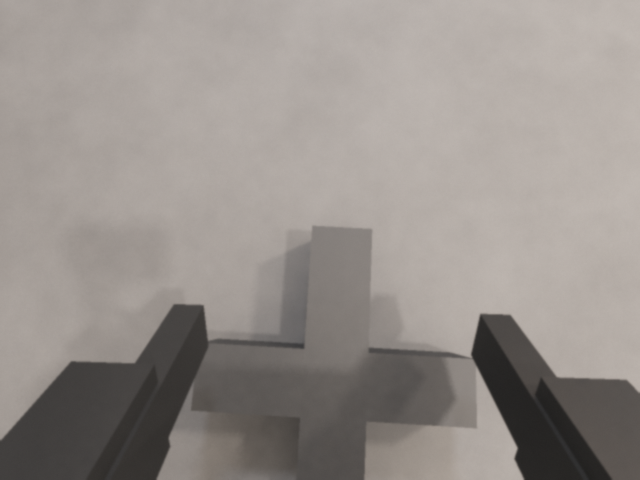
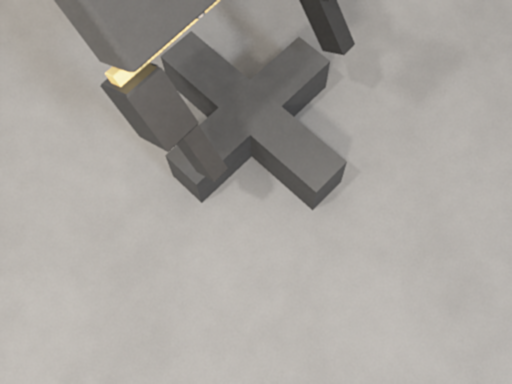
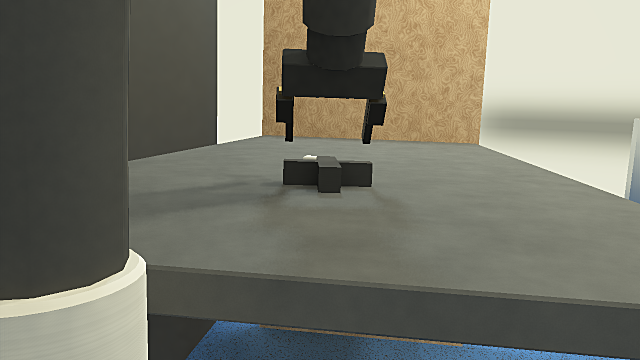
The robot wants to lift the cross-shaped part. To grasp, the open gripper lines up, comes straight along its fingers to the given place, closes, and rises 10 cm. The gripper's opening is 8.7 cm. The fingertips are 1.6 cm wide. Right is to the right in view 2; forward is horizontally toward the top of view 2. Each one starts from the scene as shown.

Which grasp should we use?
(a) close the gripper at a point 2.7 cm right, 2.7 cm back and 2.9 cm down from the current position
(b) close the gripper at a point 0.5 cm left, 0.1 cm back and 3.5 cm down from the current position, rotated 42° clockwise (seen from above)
(a)

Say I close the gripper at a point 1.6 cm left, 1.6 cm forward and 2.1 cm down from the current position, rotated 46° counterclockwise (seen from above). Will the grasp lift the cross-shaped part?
No.

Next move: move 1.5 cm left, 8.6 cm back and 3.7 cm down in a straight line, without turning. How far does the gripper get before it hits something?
About 5.5 cm

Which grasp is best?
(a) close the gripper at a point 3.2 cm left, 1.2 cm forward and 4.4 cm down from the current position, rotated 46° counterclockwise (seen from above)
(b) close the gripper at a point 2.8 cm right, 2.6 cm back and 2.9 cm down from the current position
(b)

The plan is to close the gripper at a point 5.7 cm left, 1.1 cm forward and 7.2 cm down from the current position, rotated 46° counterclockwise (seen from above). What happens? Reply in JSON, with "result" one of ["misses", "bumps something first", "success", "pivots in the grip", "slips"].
{"result": "bumps something first"}

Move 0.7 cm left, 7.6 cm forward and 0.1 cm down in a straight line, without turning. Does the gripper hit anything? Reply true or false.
false

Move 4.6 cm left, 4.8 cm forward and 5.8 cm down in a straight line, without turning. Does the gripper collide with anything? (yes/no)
yes

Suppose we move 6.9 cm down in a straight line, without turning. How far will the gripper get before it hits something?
About 2.4 cm
